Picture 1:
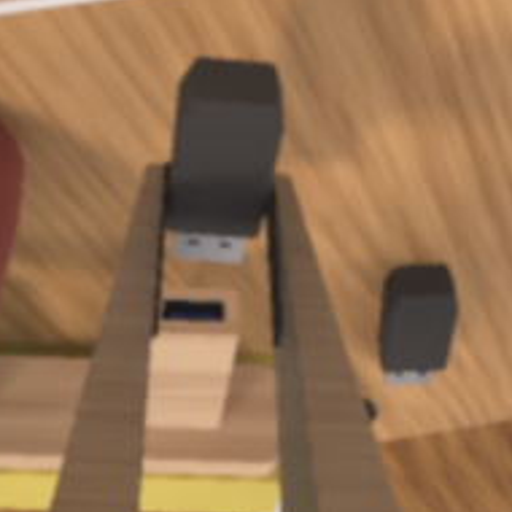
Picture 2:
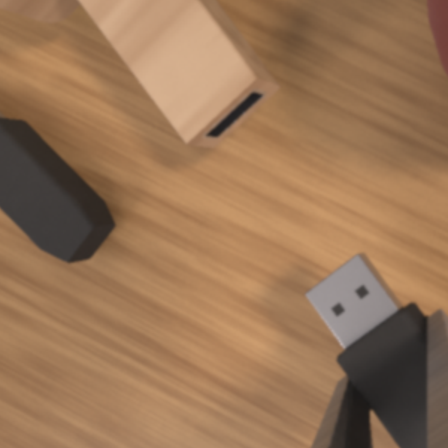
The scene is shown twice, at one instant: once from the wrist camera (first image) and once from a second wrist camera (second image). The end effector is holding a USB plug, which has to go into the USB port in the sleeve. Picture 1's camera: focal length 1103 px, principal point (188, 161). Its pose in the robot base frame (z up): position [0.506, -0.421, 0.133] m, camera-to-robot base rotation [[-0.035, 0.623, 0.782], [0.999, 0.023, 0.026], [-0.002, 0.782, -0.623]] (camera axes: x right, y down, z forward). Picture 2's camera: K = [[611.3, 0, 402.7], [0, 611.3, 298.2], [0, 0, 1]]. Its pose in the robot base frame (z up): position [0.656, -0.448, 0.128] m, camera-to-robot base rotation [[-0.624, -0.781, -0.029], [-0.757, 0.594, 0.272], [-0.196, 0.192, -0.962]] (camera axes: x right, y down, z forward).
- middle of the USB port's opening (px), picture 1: (193, 310)
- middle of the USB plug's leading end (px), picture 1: (206, 250)
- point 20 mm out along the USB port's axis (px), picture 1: (201, 255)
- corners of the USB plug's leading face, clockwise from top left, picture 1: (172, 236), (241, 241), (241, 264), (171, 258)
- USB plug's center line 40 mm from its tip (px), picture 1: (231, 101)
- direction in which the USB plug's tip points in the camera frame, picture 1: [-0.07, 0.59, 0.80]
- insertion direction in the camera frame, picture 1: [-0.07, 0.62, 0.78]
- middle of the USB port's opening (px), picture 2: (234, 115)
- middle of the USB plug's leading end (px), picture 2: (334, 272)
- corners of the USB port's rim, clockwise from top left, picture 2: (204, 135), (252, 91), (264, 94), (217, 137)
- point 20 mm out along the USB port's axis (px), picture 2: (299, 202)
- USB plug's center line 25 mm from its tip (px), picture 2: (418, 389)
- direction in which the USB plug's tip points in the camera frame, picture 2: [-0.59, -0.81, -0.01]
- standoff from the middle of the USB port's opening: 34.8 mm
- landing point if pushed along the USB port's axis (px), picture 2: (212, 109)
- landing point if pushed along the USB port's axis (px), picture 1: (192, 349)
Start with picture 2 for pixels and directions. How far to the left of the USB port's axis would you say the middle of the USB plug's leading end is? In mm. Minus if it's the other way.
2.5
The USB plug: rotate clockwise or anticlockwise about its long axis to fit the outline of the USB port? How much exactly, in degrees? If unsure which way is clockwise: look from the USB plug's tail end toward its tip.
anticlockwise, 3°
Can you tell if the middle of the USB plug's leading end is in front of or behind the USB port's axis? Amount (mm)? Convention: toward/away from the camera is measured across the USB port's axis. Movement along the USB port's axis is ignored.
in front, 8.3 mm
